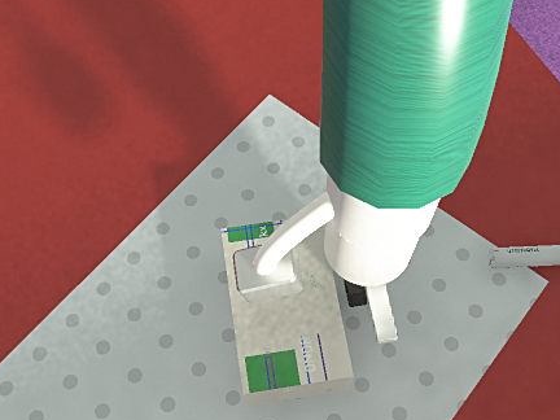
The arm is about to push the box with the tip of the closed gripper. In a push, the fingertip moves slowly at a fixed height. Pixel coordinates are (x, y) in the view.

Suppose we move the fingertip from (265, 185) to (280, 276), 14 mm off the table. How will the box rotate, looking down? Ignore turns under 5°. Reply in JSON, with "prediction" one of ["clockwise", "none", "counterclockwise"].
{"prediction": "none"}
